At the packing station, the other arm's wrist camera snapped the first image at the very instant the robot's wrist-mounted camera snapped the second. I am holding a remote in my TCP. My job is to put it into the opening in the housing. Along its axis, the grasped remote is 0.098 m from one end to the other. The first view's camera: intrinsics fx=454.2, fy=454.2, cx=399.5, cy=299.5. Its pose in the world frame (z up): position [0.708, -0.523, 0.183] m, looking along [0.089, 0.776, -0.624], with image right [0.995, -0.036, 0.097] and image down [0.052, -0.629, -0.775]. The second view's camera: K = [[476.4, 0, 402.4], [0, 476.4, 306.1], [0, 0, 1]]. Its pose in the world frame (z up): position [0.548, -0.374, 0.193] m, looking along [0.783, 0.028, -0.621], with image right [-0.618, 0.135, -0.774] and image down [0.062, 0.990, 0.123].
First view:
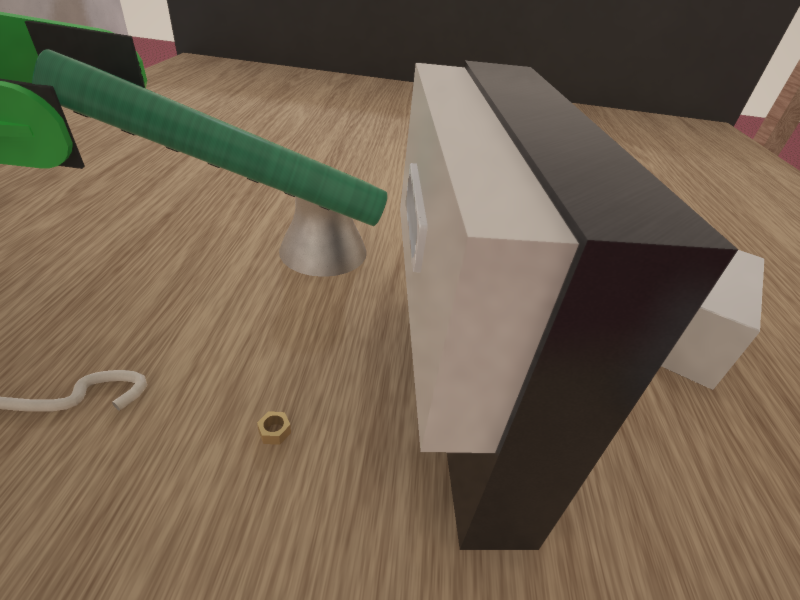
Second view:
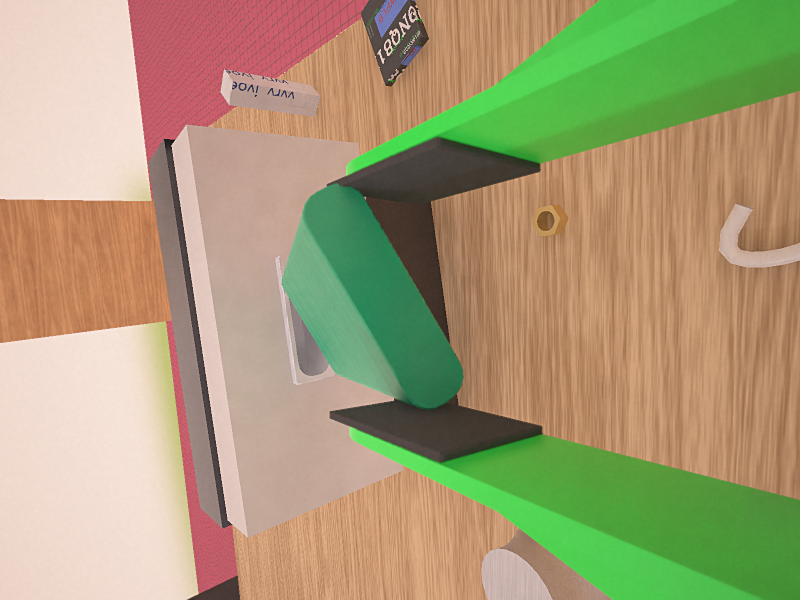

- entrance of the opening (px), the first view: (411, 213)
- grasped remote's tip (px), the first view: (369, 202)
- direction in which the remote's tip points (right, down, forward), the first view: [0.89, 0.29, 0.36]
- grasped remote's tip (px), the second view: (322, 321)
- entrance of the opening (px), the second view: (308, 317)
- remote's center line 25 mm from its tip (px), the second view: (331, 317)
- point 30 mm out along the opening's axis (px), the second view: (346, 313)
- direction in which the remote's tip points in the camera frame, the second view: [-0.28, 0.08, 0.96]
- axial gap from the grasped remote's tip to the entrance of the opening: 15.8 mm
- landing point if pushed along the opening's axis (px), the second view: (303, 322)
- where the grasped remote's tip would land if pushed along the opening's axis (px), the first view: (411, 205)

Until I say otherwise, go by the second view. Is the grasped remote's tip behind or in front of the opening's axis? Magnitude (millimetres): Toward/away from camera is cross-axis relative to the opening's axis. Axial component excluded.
2.2 mm in front

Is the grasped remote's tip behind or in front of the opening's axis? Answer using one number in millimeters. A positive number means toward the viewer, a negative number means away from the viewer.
+2.2

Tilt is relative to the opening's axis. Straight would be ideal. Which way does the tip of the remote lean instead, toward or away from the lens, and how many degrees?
Away from the lens, 22°

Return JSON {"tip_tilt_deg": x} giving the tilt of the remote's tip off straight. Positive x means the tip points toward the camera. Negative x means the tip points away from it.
{"tip_tilt_deg": -22}

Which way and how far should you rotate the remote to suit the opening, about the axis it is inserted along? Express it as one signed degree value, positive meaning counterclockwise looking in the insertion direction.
-22°

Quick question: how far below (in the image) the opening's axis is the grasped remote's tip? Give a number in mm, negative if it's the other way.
+2.0

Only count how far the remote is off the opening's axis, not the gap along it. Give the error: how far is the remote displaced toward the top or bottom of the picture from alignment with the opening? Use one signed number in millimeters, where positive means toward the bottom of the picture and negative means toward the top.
+2.0 mm

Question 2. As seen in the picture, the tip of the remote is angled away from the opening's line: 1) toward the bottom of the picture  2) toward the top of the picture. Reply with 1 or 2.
1

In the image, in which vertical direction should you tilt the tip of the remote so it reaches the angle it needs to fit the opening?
Up

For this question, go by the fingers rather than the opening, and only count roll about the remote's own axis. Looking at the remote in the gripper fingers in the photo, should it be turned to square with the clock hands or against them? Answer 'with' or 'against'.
with

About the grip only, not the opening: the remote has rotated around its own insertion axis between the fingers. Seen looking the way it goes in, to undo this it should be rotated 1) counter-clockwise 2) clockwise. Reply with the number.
2
